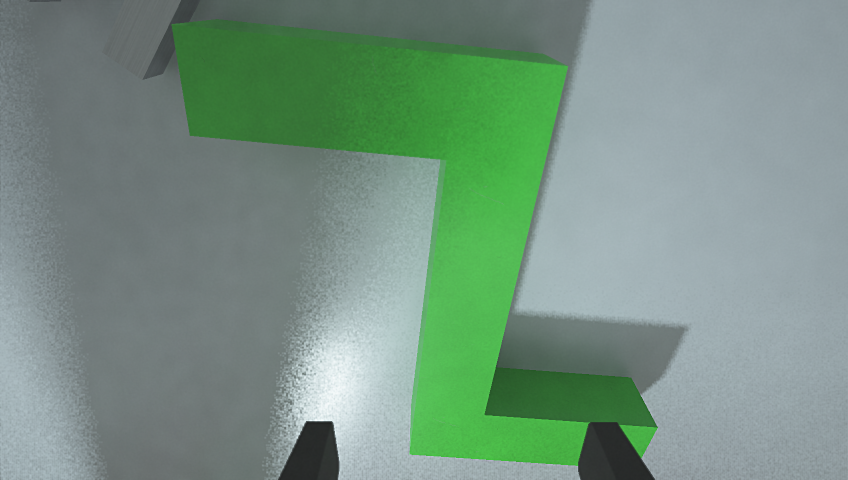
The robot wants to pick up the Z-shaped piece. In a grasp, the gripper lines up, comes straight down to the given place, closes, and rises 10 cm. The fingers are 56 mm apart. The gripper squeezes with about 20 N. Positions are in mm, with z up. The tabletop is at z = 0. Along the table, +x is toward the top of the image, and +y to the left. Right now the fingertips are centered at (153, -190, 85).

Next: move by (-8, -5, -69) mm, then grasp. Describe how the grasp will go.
It's held firmly, and lifts cleanly.
